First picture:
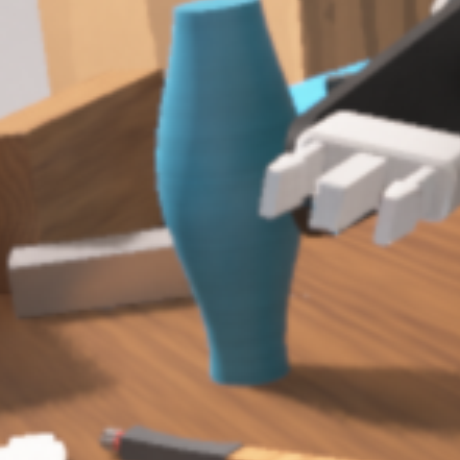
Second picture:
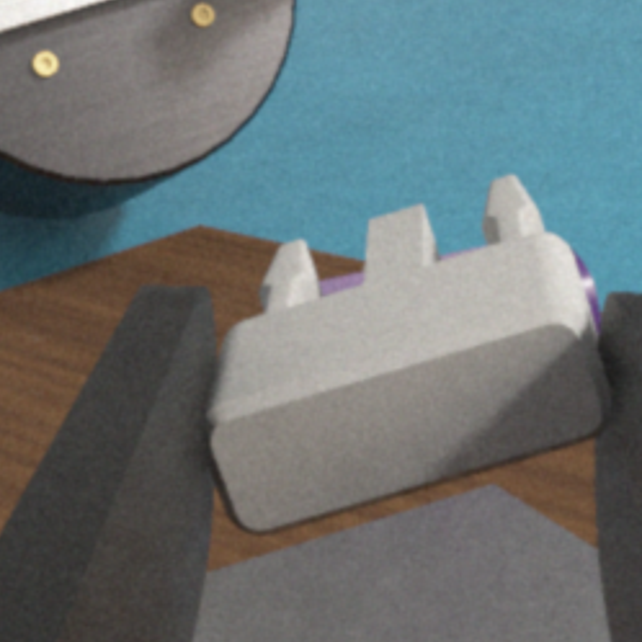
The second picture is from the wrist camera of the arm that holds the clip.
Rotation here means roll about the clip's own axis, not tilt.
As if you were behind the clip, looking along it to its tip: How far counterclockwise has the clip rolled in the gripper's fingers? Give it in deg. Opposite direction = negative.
18.6

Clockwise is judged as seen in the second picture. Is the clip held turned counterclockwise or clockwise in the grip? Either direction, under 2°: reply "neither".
Counterclockwise
